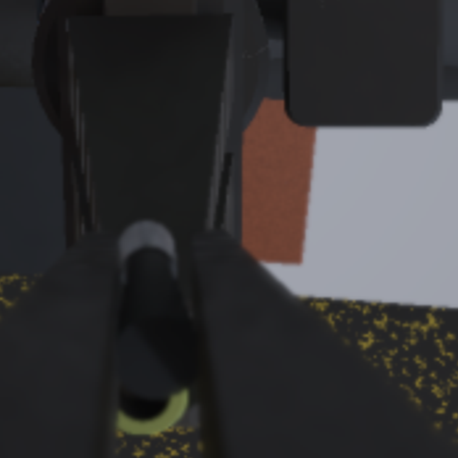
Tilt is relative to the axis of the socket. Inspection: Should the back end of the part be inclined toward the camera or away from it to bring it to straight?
The back end should be inclined 2.1° away from the camera.

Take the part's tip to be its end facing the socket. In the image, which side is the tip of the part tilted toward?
Left

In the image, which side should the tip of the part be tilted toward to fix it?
Right

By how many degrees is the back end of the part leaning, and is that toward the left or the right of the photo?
2.3°, toward the right.

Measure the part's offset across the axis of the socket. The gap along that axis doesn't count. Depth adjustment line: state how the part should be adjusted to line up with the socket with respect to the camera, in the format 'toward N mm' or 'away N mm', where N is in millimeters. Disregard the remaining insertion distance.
away 22.5 mm

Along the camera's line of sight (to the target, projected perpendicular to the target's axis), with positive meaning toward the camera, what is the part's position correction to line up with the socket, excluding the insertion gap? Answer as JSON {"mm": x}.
{"mm": -22.5}
